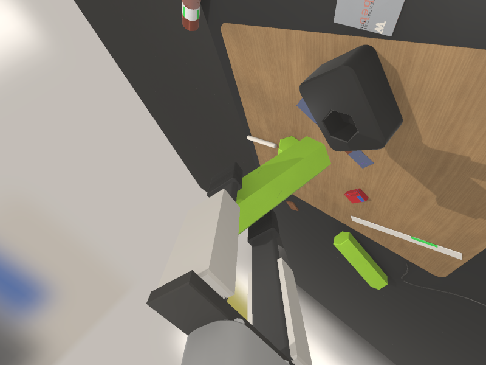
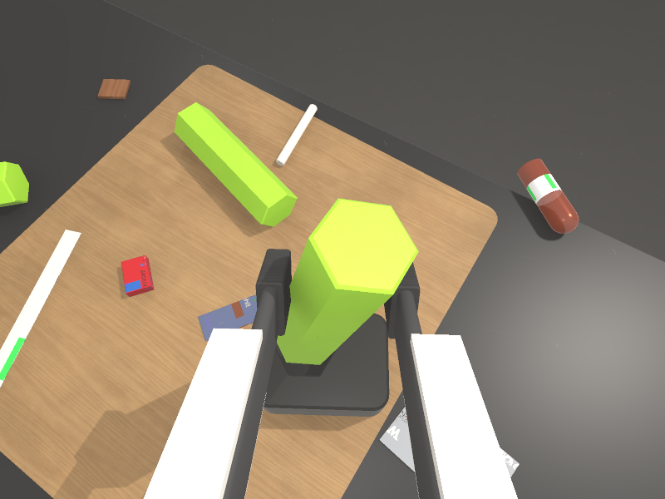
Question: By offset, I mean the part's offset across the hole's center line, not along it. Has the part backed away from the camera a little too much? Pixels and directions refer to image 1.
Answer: No
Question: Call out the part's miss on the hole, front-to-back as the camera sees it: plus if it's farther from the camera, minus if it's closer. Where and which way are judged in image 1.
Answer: -3.5 mm
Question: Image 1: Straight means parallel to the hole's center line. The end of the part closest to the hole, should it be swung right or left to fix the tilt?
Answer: It should be swung left.
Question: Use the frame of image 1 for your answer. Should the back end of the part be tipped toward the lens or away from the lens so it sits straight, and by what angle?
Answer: Away from the lens, 7°
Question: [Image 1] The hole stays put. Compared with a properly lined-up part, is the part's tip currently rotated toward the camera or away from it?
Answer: The tip is rotated 7° away from the camera.
